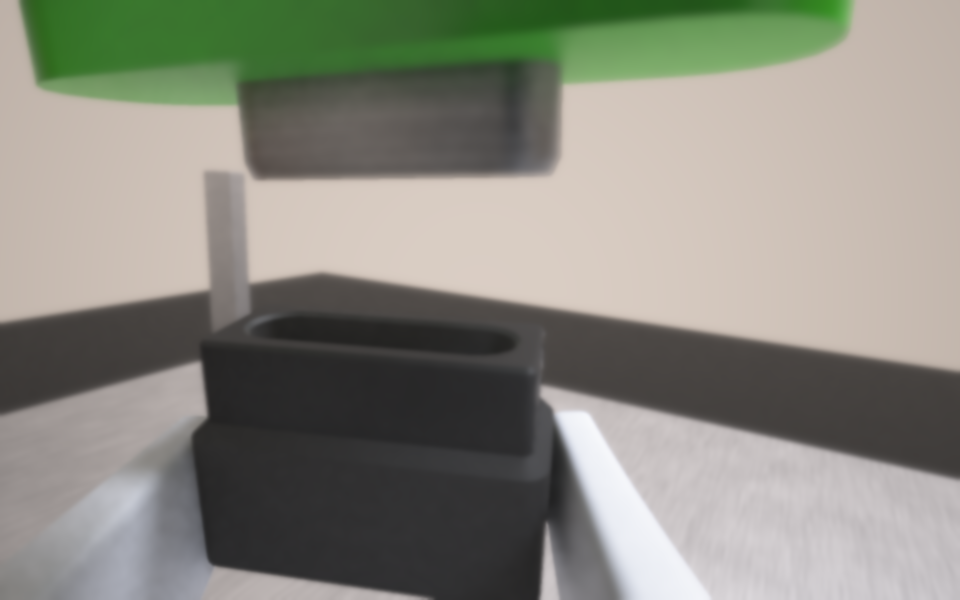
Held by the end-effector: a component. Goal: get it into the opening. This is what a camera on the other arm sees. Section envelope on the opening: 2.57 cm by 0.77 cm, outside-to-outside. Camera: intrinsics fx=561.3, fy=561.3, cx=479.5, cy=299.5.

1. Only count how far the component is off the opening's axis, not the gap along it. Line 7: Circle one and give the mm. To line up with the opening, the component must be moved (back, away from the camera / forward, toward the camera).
Back, away from the camera, 8 mm

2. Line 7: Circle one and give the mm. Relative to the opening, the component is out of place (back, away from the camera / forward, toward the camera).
Forward, toward the camera, 8 mm

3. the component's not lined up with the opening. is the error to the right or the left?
to the right

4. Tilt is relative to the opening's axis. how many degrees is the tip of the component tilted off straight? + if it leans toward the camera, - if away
+3°

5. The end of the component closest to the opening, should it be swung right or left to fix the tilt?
It should be swung left.
